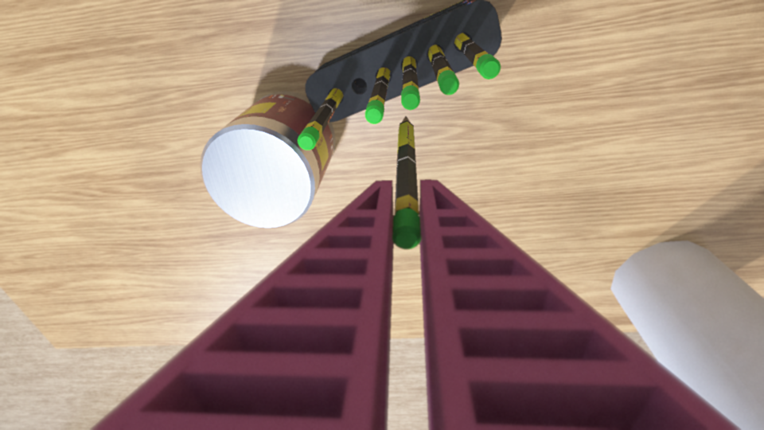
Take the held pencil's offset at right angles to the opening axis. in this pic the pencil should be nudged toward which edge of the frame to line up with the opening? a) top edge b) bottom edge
a
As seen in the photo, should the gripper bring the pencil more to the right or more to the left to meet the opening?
It should bring it more to the left.
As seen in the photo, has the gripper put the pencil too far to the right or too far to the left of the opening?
It has put it too far to the right.
